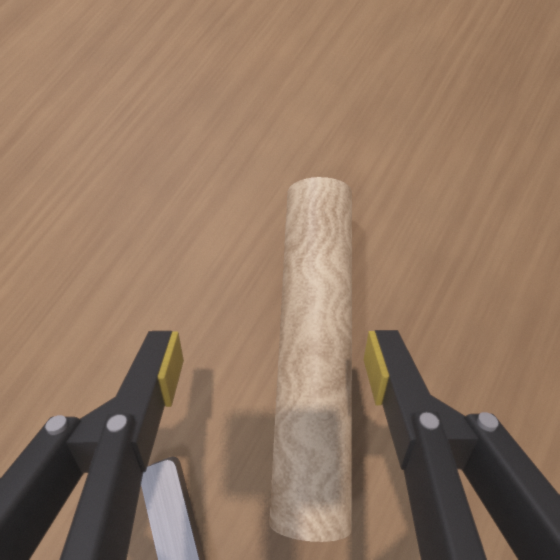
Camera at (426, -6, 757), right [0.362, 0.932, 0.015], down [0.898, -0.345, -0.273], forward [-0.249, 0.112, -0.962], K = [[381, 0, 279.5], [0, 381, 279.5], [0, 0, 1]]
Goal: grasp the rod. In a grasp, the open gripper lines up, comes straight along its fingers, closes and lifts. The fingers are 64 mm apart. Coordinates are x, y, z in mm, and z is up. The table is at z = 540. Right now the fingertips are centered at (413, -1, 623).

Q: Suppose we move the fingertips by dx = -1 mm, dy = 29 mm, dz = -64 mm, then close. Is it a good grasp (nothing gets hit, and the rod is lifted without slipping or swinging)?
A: Yes.

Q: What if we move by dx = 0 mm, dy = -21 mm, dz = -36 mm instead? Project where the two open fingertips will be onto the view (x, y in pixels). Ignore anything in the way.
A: (155, 372) and (303, 371)

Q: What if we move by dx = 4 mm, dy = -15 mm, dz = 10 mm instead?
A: (132, 370) and (334, 369)

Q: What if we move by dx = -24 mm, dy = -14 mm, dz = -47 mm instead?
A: (160, 320) and (294, 319)

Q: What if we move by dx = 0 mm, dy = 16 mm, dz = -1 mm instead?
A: (224, 330) and (404, 329)
